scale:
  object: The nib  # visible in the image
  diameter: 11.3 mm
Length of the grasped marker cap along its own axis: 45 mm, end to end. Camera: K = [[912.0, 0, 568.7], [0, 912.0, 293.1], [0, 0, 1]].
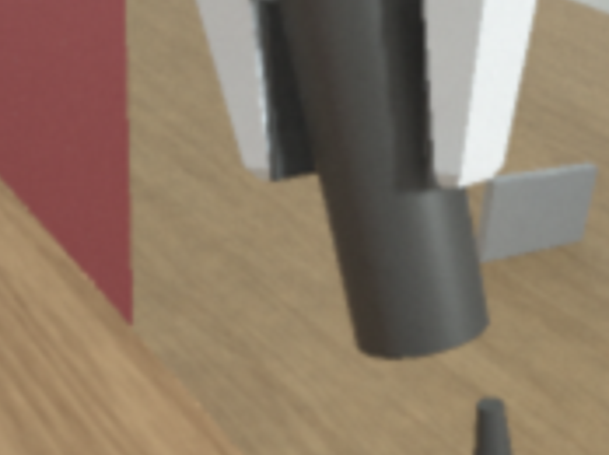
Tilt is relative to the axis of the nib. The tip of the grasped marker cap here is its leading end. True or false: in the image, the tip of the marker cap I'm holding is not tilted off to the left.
True
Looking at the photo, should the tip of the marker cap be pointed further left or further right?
It should be pointed further left.
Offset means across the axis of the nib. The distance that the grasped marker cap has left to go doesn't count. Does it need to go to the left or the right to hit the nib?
right
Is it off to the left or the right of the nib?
left
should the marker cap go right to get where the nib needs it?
yes
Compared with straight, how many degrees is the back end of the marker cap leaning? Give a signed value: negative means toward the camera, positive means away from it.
+5°
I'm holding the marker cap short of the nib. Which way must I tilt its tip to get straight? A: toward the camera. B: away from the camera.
B
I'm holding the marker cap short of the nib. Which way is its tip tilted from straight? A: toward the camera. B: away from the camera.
A
